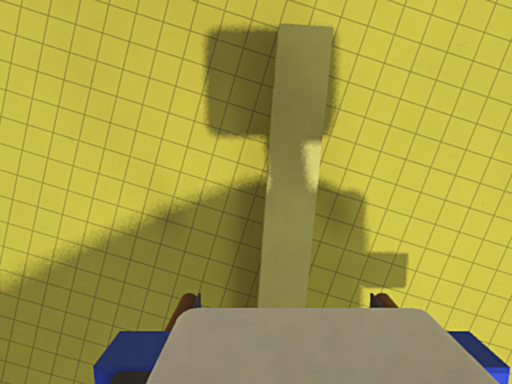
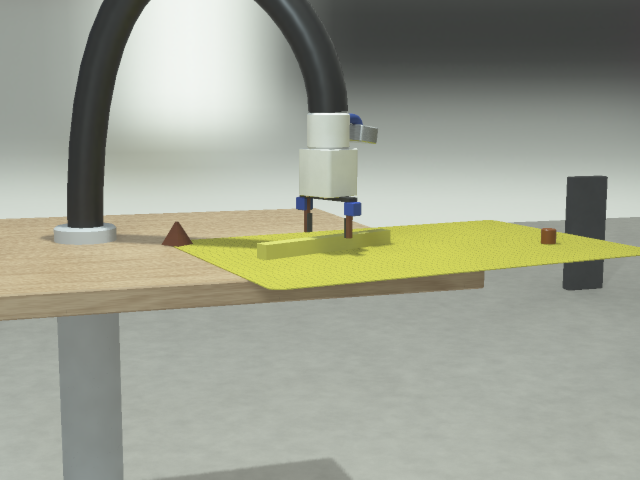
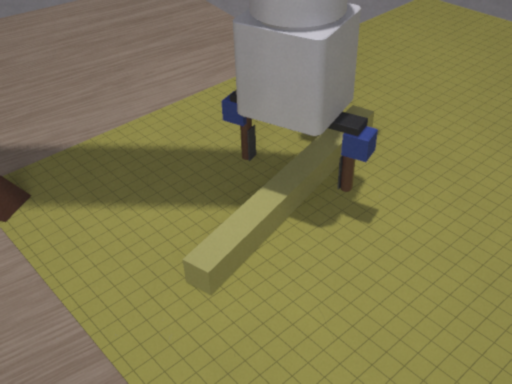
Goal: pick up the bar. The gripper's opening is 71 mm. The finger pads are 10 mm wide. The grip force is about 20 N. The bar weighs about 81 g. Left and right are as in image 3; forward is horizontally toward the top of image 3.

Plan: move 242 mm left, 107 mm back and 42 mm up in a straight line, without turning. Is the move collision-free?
Yes
